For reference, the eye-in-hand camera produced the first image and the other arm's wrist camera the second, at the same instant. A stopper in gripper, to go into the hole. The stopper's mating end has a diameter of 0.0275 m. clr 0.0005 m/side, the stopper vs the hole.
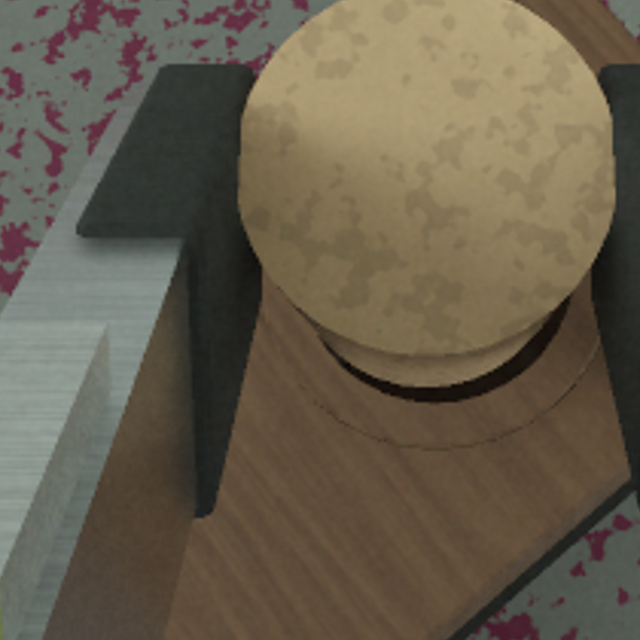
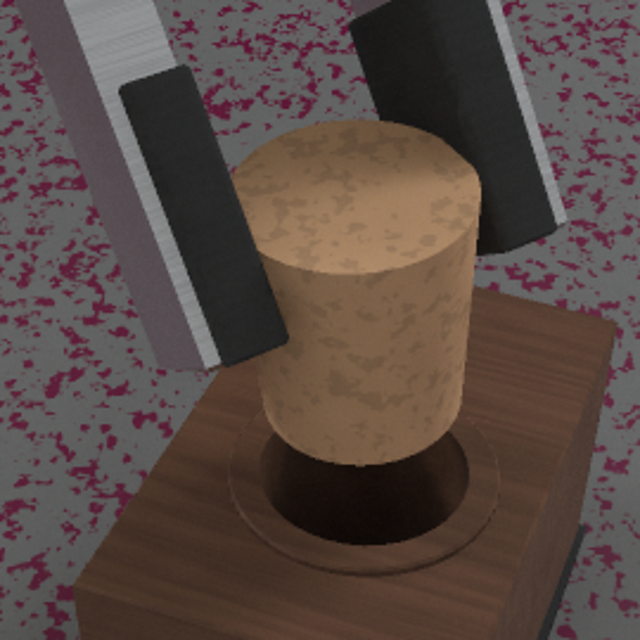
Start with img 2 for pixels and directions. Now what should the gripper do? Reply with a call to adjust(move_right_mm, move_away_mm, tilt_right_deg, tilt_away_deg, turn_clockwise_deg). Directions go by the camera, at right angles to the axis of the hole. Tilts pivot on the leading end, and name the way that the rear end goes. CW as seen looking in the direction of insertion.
adjust(0.7, -1.2, 4, 2, 0)
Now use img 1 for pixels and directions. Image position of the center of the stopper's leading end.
(426, 247)
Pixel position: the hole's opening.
(436, 260)
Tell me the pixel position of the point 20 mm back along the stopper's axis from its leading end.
(426, 196)
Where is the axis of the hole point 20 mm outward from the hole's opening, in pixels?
(420, 215)
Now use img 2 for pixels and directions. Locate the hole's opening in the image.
(364, 468)
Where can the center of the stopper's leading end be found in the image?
(362, 393)
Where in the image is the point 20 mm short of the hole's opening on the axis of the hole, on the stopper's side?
(369, 354)
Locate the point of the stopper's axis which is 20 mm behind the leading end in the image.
(357, 272)
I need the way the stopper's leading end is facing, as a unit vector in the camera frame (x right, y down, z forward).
[0.01, 0.66, 0.75]
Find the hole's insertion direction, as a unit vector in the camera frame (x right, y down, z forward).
[-0.05, 0.69, 0.72]
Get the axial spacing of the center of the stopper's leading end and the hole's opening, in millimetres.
12.4
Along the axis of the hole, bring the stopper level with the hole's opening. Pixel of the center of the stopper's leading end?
(359, 462)
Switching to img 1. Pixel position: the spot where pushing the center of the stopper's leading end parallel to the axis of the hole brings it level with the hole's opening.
(436, 273)
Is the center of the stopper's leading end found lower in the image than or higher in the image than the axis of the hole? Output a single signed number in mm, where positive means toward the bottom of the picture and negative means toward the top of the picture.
1.4
